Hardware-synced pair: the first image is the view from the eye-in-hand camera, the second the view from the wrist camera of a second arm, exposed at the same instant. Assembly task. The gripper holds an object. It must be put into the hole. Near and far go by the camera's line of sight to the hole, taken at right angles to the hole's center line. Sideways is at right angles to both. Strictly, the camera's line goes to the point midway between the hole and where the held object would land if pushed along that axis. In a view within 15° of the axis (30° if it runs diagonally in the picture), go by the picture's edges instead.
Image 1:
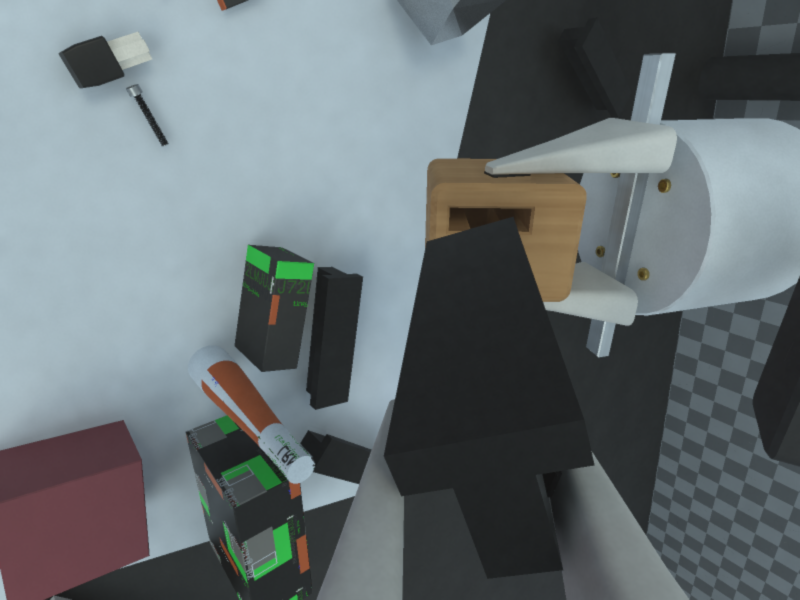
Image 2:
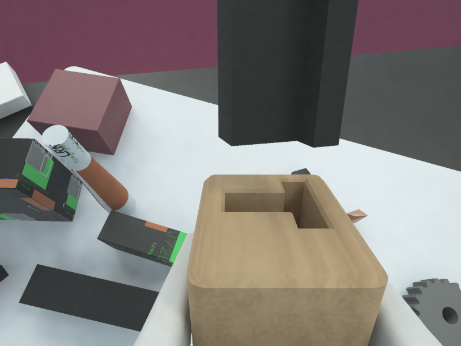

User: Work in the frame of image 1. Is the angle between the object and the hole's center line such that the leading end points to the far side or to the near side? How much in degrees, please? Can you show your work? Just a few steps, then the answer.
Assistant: Leading end at (480, 269)
50 mm back along its center line: (488, 354)
If it were straight, that would be at (509, 356)
The difference has a component of 7.8 px to the near side
At about 3.96 px/mm, that's 7.8 / 3.96 = 2.0 mm
Its back end leans asin(2.0 / 50) = 2° that way, so its leading end points to the far side
Answer: Far side, 2°

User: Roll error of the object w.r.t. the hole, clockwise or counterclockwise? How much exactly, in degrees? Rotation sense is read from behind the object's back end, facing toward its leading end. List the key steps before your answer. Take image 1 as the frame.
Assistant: Across its leading end, its midline runs from (439, 280) to (523, 257)
Matched to the hole, that would run from (437, 267) to (524, 271)
So it's rolled about 19° counterclockwise
Answer: Counterclockwise, 19°

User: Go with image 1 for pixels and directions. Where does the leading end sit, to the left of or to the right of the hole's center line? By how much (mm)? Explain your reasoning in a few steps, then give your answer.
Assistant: Leading end at (480, 269), hole at (487, 247)
Gap along the axis ≈ 17.4 mm
Pushed straight in, it lands at (474, 249)
Its miss has a component of 13.5 px left
Scale that way ≈ 3.02 px/mm
Offset = 13.5 / 3.02 = 4.5 mm
Answer: Left, 4.5 mm

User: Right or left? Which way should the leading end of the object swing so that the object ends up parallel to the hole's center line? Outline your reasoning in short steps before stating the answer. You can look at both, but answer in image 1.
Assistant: Leading end at (480, 269)
50 mm back along its center line: (488, 354)
If it were straight, that would be at (509, 356)
The difference has a component of 18.7 px left
At about 4.72 px/mm, that's 18.7 / 4.72 = 4.0 mm
Its back end leans asin(4.0 / 50) = 5° that way, so its leading end points right
Answer: Left
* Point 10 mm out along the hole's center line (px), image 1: (491, 258)
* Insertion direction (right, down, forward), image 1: [0.02, -0.43, 0.90]
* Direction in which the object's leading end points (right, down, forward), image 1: [0.11, -0.42, 0.90]
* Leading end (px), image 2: (268, 138)
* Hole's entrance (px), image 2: (270, 199)
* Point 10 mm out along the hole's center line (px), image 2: (272, 168)
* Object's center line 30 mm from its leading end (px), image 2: (275, 18)
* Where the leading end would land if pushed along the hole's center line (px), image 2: (265, 192)

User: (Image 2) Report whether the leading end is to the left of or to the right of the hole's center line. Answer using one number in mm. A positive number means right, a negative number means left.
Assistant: -1.5

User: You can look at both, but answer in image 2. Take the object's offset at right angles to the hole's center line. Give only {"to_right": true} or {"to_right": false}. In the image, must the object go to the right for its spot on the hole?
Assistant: {"to_right": true}
